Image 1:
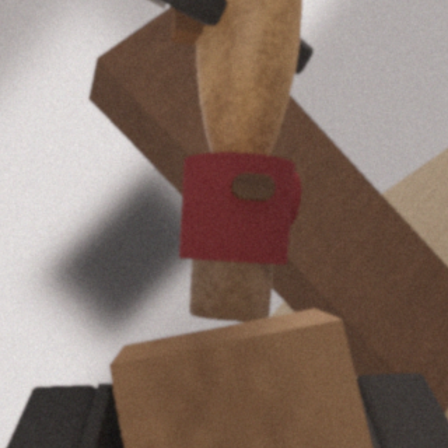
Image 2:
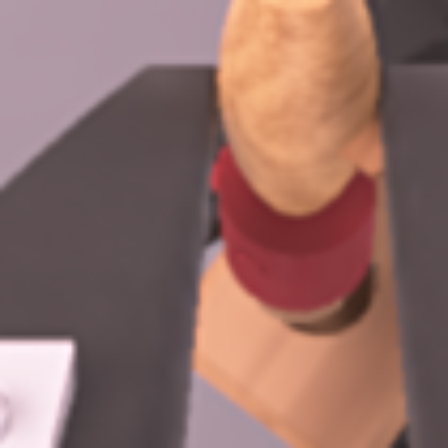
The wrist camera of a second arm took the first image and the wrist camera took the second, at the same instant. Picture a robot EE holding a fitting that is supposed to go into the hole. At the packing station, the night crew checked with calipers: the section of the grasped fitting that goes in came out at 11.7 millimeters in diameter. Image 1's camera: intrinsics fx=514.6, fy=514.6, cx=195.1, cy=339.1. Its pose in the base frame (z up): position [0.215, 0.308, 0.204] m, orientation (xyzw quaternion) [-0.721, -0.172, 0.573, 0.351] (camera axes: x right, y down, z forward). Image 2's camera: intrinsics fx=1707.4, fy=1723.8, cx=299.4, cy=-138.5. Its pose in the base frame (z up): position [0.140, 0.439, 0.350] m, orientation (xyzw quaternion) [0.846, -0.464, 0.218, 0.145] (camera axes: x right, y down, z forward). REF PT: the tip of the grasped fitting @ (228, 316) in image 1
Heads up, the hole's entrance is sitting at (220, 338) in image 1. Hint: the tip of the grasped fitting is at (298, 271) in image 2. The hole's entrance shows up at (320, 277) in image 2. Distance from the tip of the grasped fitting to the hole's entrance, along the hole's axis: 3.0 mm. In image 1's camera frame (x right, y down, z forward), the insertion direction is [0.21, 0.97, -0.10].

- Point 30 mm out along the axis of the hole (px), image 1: (177, 140)
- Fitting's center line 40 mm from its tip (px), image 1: (249, 16)
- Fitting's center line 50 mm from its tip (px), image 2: (297, 20)
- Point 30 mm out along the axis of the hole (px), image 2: (323, 265)
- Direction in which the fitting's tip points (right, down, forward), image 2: [0.00, 0.60, 0.80]
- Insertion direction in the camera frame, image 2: [0.00, 0.27, 0.96]
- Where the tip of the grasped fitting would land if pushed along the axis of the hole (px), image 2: (298, 272)
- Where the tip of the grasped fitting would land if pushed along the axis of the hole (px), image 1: (233, 337)
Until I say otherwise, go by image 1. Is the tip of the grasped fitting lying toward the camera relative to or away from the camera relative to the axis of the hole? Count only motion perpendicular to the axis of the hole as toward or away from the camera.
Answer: Away
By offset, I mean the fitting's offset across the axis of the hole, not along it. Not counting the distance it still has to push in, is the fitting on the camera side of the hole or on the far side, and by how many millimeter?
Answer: On the far side, 1.5 mm.
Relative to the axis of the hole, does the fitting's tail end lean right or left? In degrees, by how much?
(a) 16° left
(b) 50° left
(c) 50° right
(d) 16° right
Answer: d
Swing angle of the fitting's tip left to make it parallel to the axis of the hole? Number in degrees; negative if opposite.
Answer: -16
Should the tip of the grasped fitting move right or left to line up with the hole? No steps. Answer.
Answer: Left
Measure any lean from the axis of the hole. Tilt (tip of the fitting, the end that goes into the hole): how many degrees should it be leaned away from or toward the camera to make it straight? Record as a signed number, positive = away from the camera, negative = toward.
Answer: -14°
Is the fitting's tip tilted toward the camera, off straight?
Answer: No.
